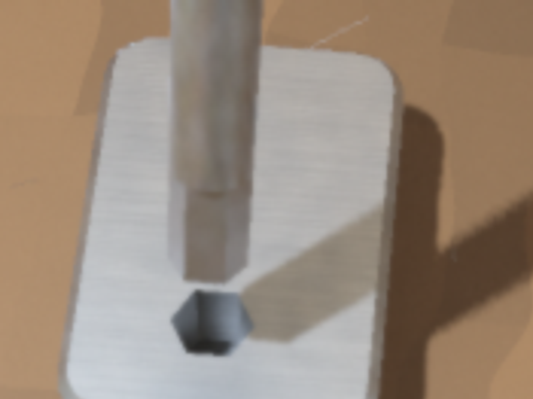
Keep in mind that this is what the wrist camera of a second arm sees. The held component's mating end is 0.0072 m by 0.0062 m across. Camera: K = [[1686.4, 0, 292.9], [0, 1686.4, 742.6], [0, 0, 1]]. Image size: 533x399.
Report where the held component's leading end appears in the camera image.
(207, 265)
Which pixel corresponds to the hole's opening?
(212, 323)
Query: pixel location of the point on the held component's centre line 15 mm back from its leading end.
(213, 112)
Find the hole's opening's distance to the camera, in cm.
16.4 cm
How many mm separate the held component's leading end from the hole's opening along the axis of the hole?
9 mm
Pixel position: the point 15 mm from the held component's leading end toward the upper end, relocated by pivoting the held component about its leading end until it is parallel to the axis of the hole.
(198, 155)
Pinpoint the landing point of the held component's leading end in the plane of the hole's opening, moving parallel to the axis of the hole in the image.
(212, 322)
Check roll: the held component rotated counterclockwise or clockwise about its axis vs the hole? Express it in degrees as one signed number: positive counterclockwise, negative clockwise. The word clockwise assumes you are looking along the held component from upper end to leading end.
0
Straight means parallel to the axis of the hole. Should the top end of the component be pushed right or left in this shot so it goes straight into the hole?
Left.
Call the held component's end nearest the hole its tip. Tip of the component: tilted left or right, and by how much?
Left by 6°
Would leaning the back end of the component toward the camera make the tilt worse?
No
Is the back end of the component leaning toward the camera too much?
No
